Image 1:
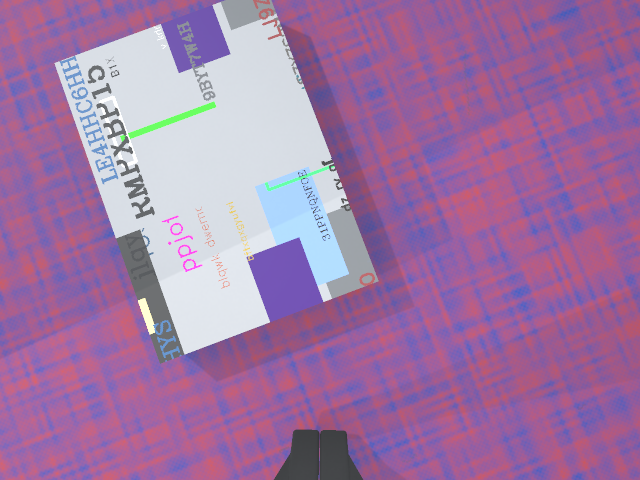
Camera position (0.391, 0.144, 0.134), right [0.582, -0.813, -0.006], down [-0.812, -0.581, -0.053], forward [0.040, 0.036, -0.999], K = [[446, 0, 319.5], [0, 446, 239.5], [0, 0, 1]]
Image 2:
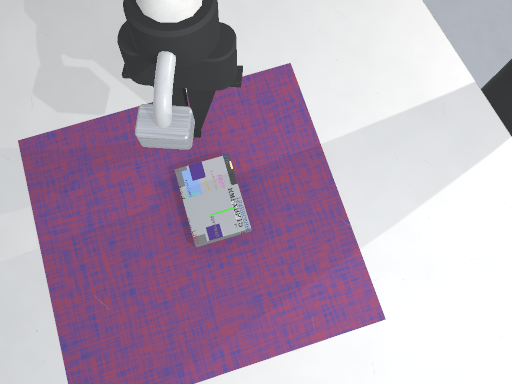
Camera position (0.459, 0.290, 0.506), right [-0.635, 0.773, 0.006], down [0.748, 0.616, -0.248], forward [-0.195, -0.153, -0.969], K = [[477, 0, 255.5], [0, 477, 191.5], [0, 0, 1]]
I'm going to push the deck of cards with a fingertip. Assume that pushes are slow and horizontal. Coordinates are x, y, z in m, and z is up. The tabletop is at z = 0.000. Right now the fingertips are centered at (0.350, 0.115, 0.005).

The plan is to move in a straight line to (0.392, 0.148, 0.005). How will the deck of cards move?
It slides, and turns counterclockwise by about 10° (seen from above).

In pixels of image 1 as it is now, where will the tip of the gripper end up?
(311, 255)

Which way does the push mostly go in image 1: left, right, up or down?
up

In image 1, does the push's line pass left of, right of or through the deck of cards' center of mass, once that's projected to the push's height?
Right of it
